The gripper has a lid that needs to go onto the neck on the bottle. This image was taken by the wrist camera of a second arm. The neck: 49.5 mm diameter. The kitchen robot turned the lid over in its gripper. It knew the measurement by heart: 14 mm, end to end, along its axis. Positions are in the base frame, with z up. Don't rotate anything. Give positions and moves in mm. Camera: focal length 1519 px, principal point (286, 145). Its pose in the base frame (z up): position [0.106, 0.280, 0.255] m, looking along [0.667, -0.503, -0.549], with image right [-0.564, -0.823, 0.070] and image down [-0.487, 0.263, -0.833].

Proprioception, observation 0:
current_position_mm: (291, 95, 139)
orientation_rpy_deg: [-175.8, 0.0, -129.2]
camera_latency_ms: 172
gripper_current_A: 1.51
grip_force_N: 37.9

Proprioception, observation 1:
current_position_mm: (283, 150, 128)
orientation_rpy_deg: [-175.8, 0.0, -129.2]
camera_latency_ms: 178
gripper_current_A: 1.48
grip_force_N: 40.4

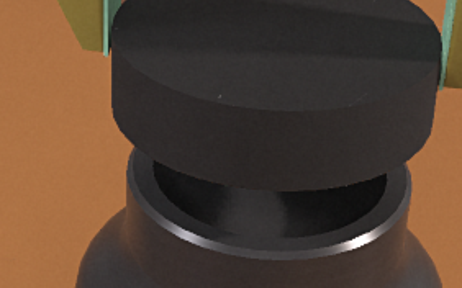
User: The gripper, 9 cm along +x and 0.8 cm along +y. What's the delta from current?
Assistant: (90, 8, 0)
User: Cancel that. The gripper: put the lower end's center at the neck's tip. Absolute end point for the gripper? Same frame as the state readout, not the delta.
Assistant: (282, 150, 116)
